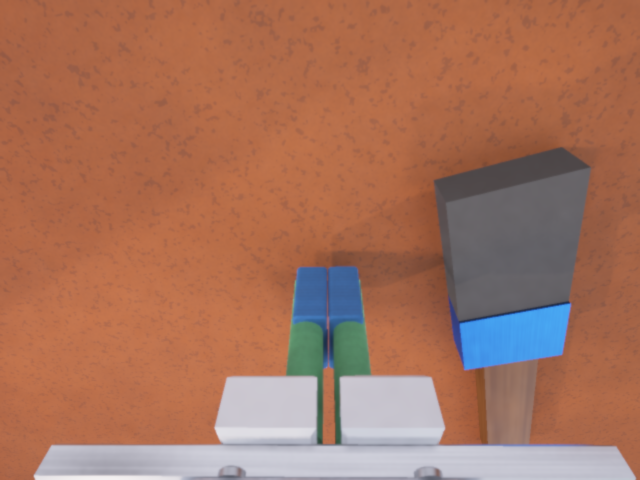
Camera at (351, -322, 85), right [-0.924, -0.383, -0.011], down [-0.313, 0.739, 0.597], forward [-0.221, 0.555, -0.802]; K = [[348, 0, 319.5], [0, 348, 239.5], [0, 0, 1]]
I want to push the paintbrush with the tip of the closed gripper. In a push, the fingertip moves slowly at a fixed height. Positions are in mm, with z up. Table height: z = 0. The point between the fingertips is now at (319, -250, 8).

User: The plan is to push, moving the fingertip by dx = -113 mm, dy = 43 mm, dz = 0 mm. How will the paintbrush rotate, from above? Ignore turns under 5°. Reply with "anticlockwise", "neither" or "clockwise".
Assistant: anticlockwise
